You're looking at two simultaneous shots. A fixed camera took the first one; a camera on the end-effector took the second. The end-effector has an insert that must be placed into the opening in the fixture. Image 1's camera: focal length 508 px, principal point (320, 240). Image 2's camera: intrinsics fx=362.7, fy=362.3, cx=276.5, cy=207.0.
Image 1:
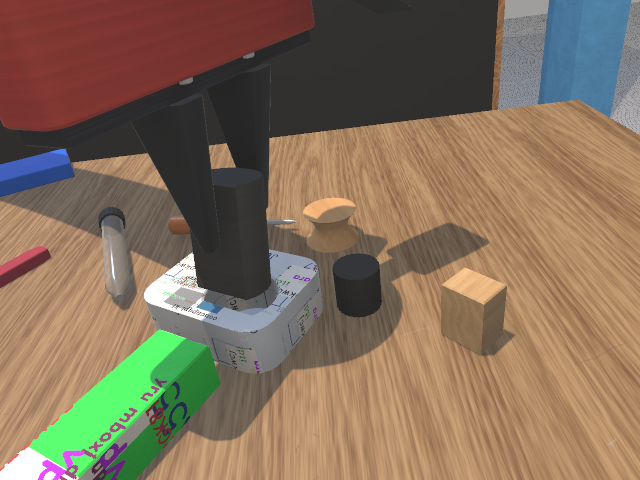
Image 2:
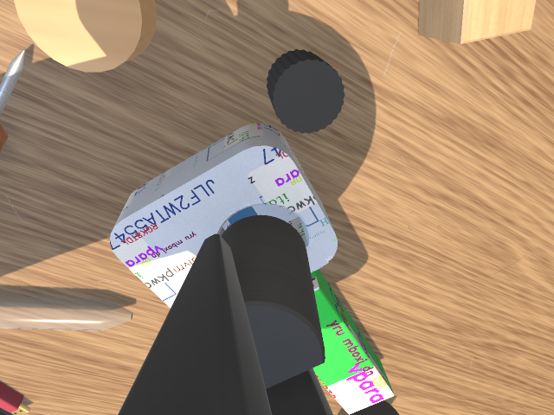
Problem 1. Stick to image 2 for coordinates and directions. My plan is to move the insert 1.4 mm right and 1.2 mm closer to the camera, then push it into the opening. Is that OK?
No. Tilt the insert's tail end 5 degrees right and 9 degrees farther from the camera, pivoting on its tip. Then make that move, and guide it straight in.
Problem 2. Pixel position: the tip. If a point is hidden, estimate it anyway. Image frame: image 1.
(234, 285)
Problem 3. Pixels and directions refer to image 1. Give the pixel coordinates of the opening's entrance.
(240, 293)
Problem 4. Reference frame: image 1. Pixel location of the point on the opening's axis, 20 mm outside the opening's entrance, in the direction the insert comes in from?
(231, 254)
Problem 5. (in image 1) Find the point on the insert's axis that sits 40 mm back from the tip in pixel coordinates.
(225, 194)
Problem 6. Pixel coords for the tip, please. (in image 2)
(261, 256)
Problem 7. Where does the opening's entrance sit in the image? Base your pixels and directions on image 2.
(264, 245)
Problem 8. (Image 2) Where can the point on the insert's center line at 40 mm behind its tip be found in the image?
(256, 338)
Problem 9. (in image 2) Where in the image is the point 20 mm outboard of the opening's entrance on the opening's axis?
(269, 284)
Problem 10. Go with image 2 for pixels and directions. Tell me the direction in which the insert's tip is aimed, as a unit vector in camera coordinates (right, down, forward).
[-0.01, -0.37, 0.93]
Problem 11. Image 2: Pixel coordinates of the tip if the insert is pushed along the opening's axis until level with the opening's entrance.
(260, 248)
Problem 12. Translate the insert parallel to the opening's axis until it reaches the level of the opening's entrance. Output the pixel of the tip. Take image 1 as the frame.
(236, 293)
